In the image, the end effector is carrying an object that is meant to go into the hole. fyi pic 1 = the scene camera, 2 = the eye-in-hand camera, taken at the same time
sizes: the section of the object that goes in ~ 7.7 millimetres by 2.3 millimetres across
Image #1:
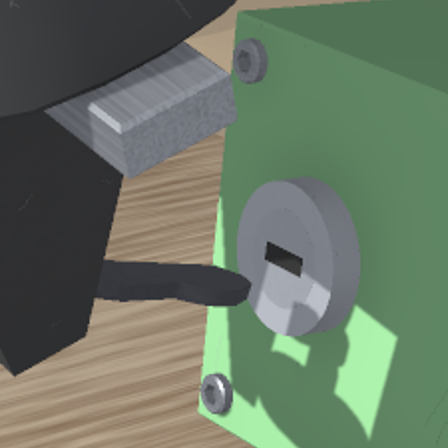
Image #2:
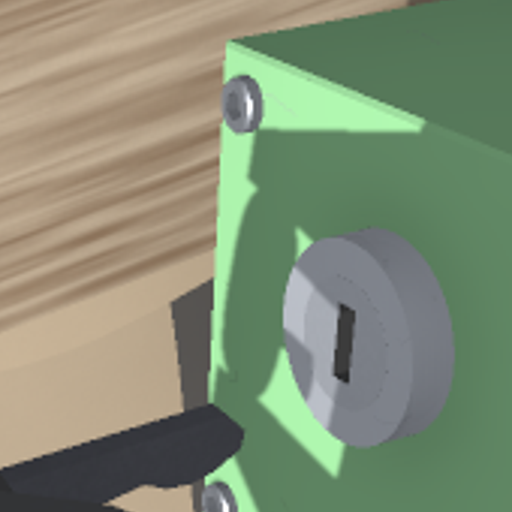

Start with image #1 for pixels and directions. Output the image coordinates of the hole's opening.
[283, 259]

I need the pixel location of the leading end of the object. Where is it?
[244, 287]

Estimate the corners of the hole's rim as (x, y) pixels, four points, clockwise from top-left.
[266, 240], [303, 258], [301, 277], [264, 259]

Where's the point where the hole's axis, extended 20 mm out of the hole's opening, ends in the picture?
[166, 277]

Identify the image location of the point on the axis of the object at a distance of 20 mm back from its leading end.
[120, 282]

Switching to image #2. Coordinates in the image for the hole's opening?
[344, 343]

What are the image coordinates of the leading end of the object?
[235, 433]

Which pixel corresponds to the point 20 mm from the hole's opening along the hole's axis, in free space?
[169, 388]

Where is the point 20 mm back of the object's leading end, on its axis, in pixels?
[73, 486]

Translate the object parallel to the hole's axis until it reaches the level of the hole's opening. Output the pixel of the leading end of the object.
[337, 406]

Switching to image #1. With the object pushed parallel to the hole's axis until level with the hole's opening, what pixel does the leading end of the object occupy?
[315, 276]

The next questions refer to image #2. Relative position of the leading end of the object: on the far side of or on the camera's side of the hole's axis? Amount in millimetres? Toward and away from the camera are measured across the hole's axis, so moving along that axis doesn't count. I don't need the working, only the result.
Far side, 3.8 mm

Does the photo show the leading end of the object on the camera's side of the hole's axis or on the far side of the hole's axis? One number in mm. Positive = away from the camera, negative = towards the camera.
3.8

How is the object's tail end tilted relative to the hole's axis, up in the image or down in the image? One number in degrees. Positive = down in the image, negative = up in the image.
2

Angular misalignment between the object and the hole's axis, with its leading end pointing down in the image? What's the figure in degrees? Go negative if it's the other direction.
-2

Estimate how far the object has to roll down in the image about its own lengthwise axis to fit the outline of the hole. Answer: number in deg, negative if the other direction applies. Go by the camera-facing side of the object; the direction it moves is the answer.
-9

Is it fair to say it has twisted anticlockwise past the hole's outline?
No

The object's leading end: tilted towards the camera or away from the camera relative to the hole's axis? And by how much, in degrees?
Away, 9 degrees

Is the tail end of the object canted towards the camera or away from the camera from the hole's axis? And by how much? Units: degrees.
Towards, 9 degrees

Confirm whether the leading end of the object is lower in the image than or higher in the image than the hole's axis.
Lower

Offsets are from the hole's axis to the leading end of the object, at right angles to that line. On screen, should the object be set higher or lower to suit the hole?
higher
